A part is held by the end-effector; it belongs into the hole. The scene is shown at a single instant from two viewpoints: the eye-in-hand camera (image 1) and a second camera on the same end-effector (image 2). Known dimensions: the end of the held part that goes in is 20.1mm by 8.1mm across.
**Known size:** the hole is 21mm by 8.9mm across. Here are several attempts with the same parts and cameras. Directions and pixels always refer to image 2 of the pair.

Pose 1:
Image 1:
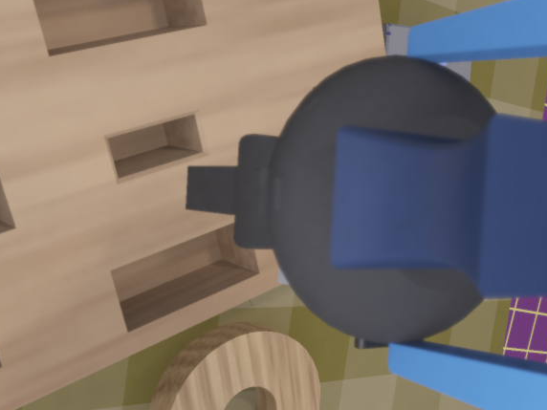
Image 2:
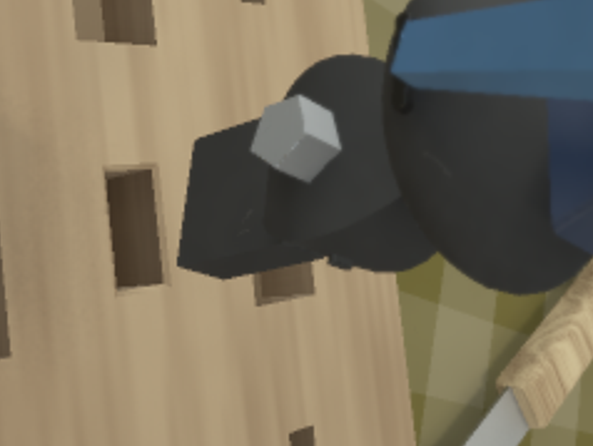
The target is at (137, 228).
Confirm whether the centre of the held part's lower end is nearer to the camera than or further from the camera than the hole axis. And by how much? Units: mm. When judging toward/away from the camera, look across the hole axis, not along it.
Nearer, 6 mm

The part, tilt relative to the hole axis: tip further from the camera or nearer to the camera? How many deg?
Nearer, 8 degrees
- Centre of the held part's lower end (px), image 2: (205, 210)

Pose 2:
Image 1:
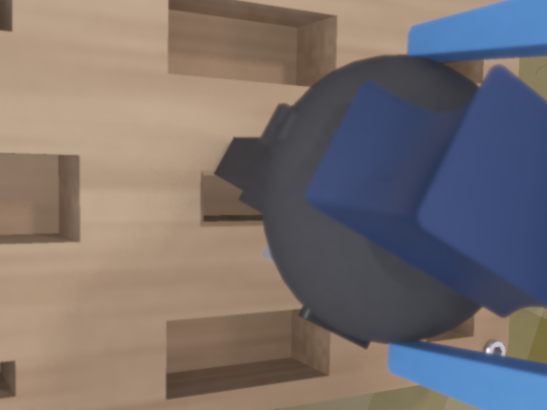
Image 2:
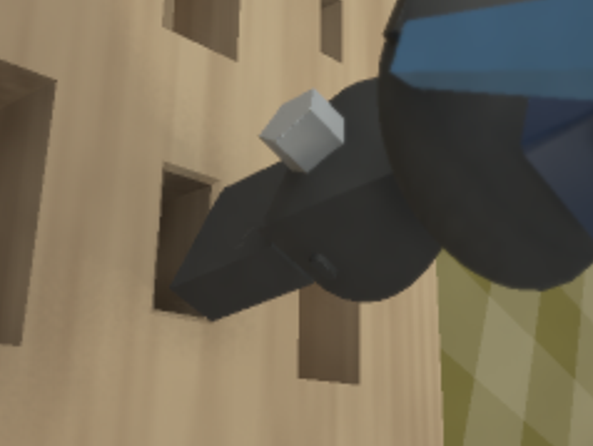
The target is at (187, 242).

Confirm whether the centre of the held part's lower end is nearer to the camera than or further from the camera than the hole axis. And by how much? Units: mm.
Further, 3 mm
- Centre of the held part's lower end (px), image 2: (214, 253)

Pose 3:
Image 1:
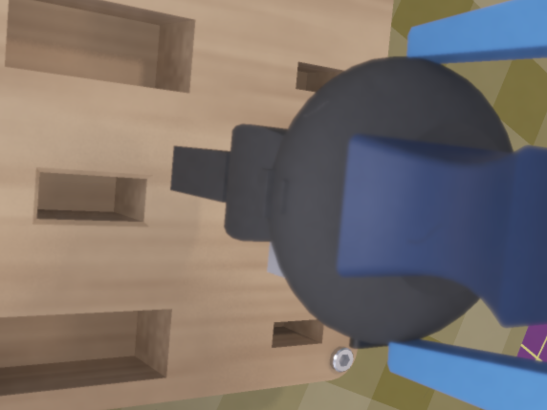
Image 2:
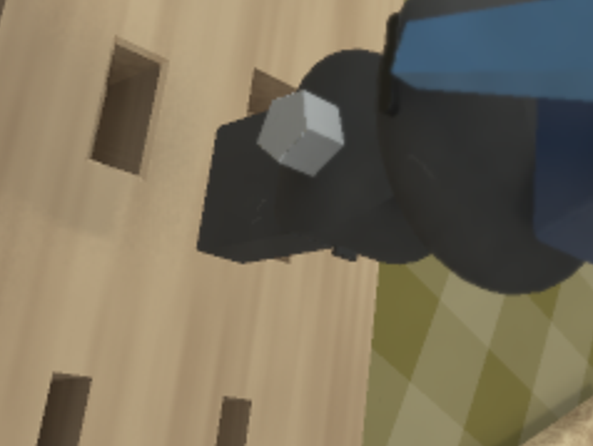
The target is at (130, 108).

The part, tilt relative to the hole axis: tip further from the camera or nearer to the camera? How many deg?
0 degrees
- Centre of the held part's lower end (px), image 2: (227, 195)
